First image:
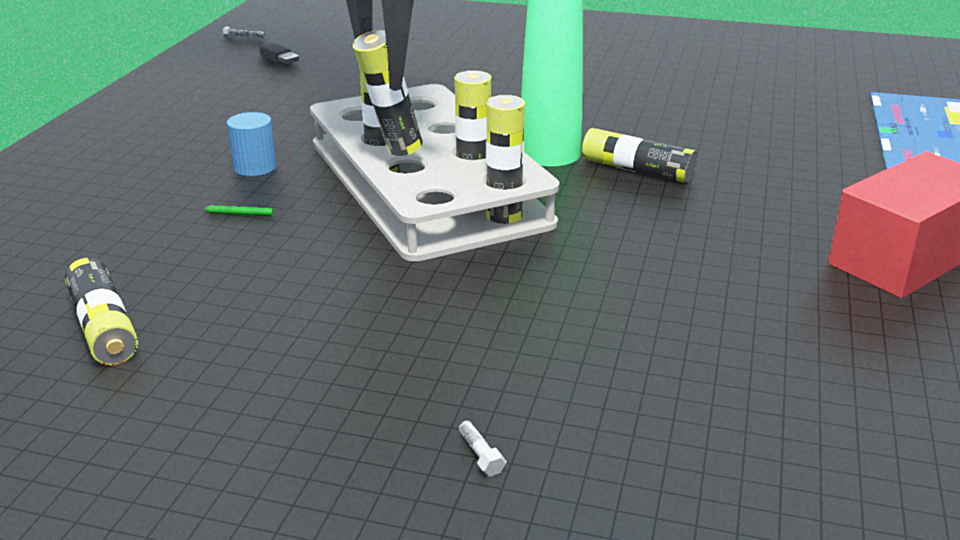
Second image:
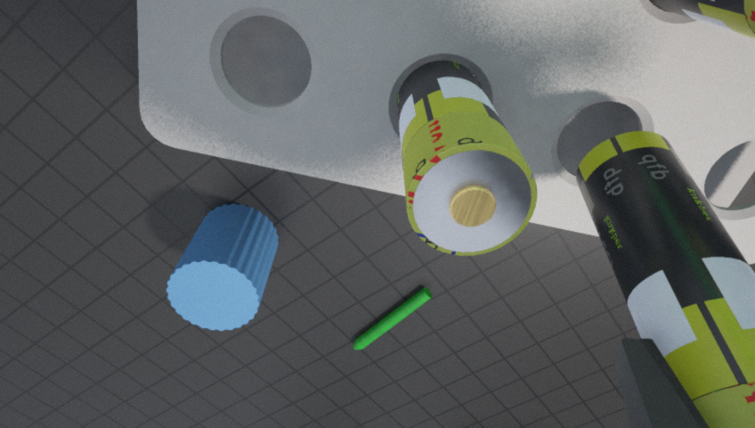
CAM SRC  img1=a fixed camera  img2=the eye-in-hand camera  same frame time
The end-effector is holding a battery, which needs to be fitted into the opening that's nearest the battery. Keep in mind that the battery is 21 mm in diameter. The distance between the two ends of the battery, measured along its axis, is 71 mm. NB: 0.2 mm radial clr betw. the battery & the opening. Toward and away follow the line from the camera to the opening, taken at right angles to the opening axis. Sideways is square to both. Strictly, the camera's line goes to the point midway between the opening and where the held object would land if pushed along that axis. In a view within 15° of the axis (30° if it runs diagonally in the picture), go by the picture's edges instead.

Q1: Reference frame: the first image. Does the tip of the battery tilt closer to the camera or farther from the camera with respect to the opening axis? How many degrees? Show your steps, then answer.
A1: If it were straight, the battery would be seen about 66° from end-on
It's seen about 57° from end-on
Its back end leans 66 - 57 = 9° closer to the camera, so its tip points farther from the camera
Final answer: farther, 9°
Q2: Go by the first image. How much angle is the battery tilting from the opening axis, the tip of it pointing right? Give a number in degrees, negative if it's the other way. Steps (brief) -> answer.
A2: Tip at (405, 145)
50 mm back along its center line: (381, 71)
If it were straight, that would be at (402, 62)
The difference has a component of 20.5 px left
At about 1.82 px/mm, that's 20.5 / 1.82 = 11.3 mm
Its back end leans asin(11.3 / 50) = 13° that way, so its tip points right
Final answer: 13
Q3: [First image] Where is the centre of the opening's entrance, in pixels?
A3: (406, 164)
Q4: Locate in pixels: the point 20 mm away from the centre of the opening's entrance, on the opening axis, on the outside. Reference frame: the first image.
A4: (405, 132)
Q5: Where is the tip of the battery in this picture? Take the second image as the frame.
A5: (622, 165)
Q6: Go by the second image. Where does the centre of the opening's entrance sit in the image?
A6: (602, 144)
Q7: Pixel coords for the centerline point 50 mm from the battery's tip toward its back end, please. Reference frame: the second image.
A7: (730, 372)
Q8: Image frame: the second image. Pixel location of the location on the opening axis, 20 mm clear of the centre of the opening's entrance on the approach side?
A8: (638, 181)
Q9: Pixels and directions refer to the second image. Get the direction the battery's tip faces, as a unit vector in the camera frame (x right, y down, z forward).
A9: [-0.01, -0.74, 0.67]
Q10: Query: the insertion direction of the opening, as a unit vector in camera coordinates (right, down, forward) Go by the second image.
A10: [0.00, -0.52, 0.85]
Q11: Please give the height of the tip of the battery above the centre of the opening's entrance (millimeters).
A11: 12.1 mm
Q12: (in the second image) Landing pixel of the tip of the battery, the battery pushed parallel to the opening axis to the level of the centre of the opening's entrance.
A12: (602, 145)
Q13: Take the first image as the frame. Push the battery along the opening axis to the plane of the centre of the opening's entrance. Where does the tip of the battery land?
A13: (406, 164)
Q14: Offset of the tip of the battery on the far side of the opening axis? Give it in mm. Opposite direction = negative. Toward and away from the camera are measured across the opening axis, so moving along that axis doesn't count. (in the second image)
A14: 0.1
